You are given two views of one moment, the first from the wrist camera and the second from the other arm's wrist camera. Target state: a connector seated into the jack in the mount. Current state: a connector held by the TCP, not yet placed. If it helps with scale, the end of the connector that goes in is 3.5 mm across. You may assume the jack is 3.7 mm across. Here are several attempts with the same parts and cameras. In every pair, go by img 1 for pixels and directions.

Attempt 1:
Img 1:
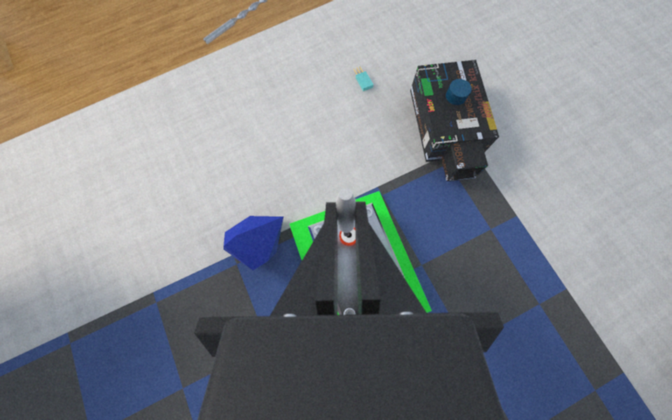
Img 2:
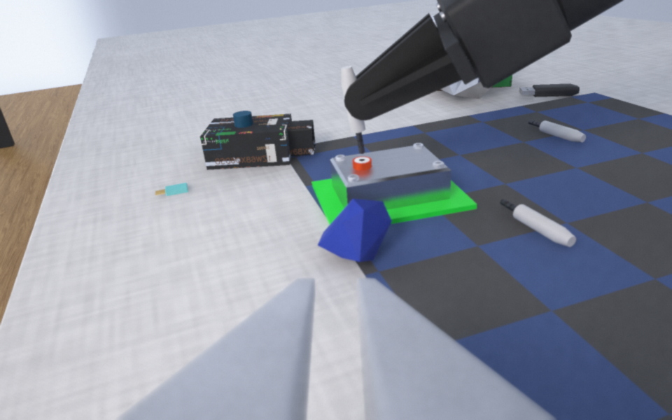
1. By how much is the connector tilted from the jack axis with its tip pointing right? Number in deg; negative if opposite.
1
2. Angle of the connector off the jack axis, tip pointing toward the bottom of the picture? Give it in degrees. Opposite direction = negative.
7
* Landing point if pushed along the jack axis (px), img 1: (346, 235)
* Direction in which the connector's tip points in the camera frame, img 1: [0.01, 0.40, 0.92]

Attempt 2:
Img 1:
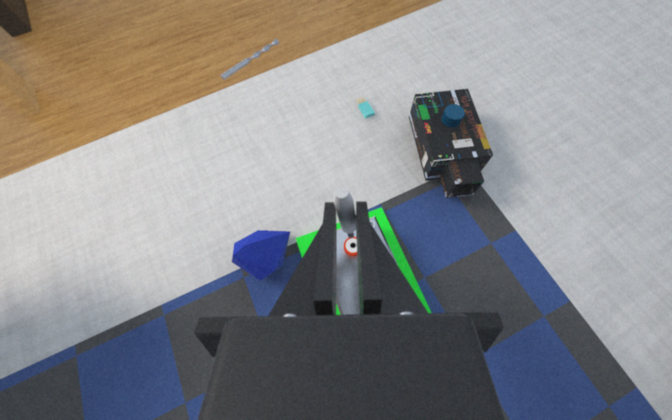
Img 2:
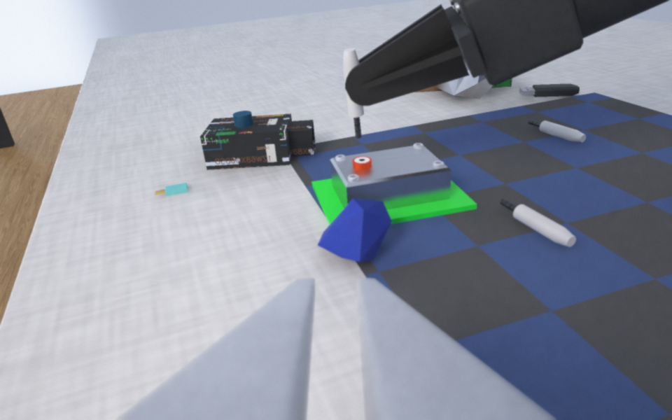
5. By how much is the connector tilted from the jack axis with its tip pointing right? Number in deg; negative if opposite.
5
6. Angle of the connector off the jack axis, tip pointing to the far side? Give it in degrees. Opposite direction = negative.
-2
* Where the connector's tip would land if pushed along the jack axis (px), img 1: (350, 243)
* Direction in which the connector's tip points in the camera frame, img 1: [0.10, 0.43, 0.90]
